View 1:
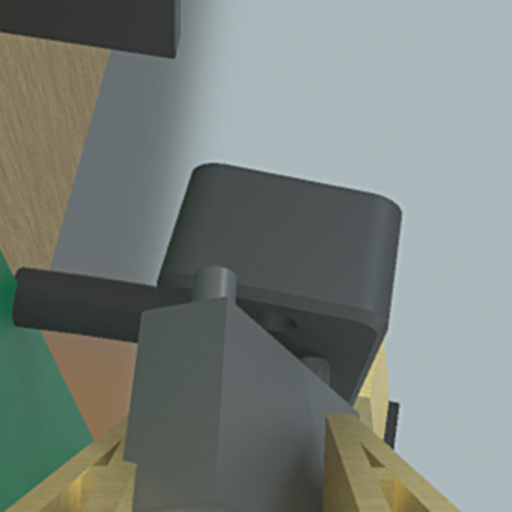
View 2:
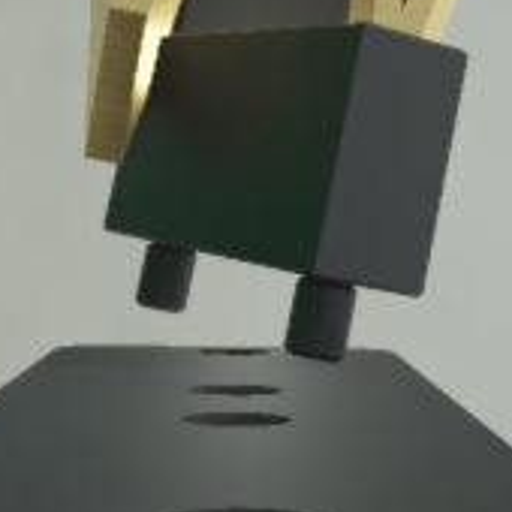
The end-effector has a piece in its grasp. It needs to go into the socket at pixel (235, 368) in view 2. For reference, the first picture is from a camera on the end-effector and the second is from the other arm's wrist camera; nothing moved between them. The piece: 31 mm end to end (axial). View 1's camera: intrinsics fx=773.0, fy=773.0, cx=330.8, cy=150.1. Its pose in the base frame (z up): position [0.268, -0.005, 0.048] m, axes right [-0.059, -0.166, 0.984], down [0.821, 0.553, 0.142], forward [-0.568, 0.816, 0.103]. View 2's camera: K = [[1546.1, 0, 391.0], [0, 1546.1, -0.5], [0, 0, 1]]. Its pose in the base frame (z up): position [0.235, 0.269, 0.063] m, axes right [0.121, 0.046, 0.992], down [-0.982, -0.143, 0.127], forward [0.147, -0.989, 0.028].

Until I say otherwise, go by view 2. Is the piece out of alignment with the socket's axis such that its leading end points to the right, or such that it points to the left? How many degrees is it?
10° left
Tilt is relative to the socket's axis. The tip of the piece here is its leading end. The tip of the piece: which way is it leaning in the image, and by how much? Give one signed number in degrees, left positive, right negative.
10°
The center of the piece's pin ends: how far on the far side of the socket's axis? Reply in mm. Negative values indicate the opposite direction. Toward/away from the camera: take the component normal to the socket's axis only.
21.8
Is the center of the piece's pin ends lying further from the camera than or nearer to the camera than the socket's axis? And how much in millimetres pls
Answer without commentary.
21.8 mm further
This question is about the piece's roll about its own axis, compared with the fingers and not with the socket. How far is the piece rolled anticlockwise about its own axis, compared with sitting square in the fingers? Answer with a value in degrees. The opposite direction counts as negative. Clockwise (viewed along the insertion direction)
26
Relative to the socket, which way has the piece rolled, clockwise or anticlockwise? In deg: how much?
26° anticlockwise
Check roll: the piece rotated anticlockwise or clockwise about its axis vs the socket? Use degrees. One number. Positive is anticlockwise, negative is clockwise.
26
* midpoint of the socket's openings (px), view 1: [269, 360]
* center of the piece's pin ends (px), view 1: [269, 321]
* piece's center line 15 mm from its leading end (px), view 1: [266, 422]
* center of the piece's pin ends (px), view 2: [228, 331]
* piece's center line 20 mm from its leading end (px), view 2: [269, 139]
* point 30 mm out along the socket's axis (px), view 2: [246, 31]
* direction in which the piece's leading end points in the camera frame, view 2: [-0.19, 0.97, -0.17]
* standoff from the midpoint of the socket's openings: 1.7 mm
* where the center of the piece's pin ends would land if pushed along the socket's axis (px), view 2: [228, 348]
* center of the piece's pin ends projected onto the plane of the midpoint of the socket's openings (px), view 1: [271, 311]
